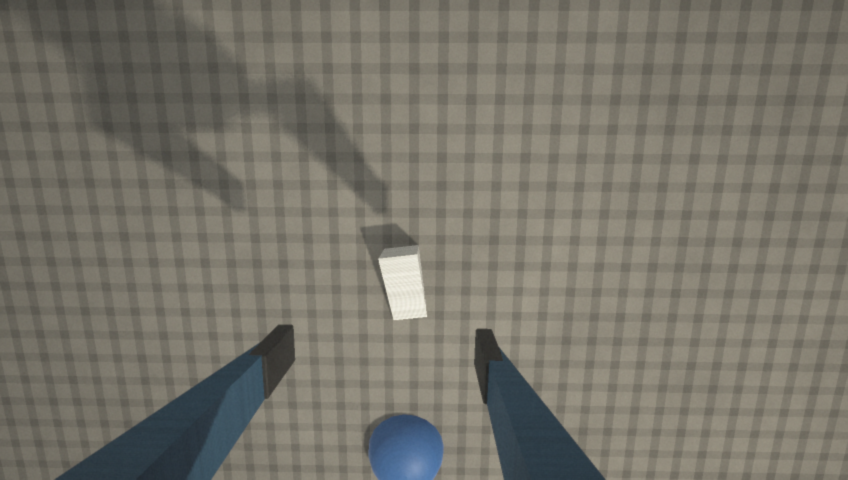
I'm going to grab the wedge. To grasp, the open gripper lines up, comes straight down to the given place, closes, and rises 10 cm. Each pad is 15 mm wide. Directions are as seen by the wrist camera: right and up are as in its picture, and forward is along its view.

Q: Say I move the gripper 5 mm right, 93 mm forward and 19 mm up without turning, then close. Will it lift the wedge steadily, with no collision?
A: Yes.

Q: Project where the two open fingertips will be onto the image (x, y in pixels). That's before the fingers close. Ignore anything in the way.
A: (348, 278) and (463, 280)

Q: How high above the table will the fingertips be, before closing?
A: 11 mm
